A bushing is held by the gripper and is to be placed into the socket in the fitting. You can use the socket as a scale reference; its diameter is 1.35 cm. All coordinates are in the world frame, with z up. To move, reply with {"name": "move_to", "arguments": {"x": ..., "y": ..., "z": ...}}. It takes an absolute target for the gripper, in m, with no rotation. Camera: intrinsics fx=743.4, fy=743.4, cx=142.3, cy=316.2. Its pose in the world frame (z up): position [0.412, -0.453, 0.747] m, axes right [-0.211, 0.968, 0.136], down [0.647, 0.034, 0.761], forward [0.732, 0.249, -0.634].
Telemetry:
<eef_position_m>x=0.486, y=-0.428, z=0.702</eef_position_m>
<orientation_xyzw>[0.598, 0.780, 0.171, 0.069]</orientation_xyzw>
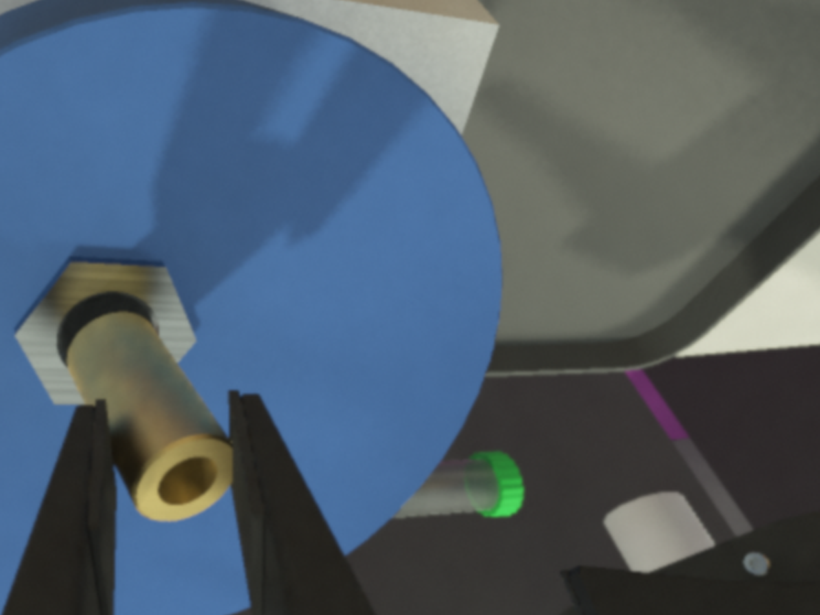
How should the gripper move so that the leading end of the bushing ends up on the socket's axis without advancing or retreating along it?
{"name": "move_to", "arguments": {"x": 0.485, "y": -0.428, "z": 0.702}}
